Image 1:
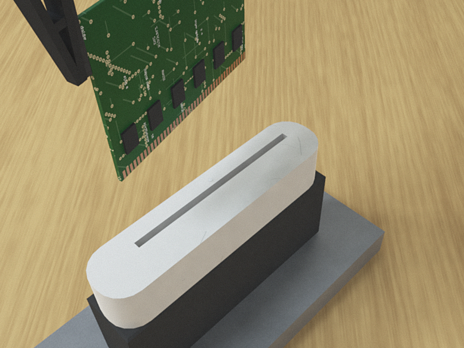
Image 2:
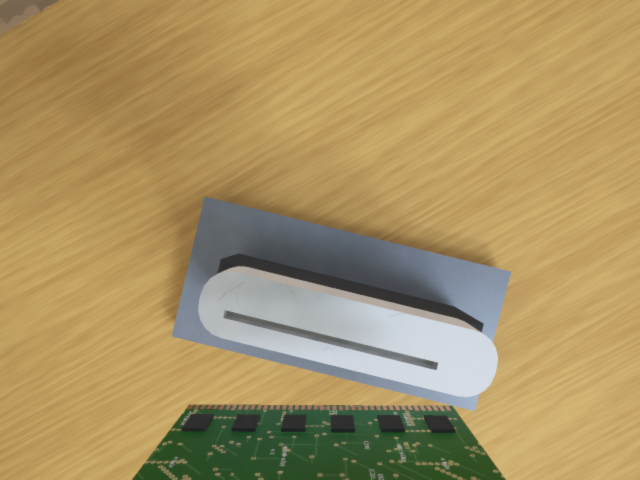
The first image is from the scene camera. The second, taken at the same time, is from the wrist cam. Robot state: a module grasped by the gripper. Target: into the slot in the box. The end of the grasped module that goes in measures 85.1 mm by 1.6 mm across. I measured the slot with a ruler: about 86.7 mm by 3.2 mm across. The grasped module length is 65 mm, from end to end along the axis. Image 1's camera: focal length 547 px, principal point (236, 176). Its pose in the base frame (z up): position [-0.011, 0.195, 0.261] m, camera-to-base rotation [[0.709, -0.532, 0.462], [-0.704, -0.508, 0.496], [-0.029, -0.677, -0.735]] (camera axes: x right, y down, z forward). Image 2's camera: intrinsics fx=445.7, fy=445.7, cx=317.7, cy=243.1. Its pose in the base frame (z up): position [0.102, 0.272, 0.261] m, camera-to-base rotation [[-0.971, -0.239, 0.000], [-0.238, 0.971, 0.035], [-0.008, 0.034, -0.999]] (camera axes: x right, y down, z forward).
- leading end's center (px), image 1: (188, 112)
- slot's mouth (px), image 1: (217, 185)
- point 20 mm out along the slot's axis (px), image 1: (214, 152)
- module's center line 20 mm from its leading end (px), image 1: (183, 71)
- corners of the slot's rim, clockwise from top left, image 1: (135, 242), (281, 133), (286, 137), (140, 246)
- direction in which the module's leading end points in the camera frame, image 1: [0.03, 0.68, 0.73]
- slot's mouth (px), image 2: (330, 340)
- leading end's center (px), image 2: (320, 407)
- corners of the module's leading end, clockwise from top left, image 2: (195, 404), (445, 405), (445, 410), (195, 409)
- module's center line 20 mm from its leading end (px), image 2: (319, 435)
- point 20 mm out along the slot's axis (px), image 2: (331, 354)
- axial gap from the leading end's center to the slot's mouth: 31.7 mm
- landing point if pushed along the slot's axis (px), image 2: (320, 375)
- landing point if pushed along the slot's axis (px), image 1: (195, 167)
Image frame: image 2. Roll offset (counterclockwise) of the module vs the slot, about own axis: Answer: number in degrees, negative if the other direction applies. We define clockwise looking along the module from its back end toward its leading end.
14
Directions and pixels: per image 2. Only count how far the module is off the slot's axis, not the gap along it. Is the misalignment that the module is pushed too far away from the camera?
Yes
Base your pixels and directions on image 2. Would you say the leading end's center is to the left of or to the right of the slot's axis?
left
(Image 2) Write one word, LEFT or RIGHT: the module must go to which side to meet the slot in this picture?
RIGHT
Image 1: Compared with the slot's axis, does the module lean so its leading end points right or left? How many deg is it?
0°
